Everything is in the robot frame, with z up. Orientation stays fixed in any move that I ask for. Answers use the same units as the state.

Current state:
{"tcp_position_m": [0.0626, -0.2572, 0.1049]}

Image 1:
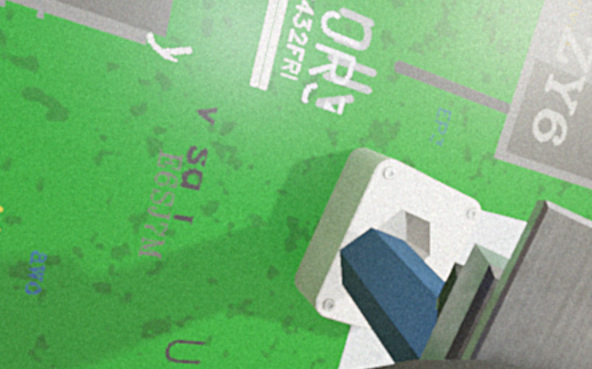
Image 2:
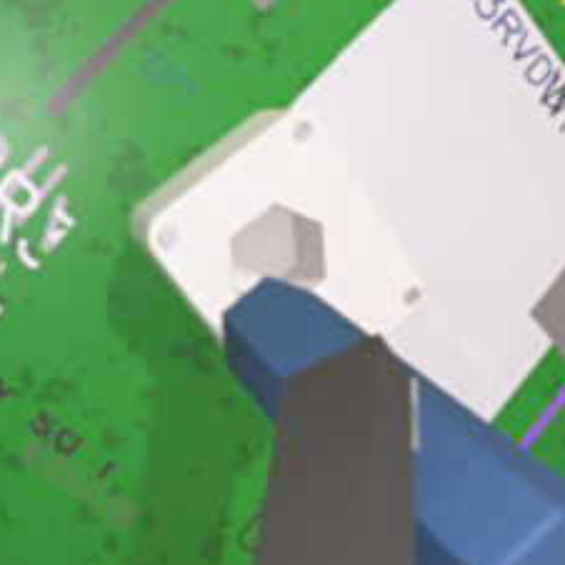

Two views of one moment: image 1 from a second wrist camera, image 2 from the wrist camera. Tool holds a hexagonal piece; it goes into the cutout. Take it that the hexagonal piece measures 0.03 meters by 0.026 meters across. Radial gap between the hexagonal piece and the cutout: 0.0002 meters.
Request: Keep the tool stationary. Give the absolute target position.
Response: [0.0626, -0.2572, 0.1049]
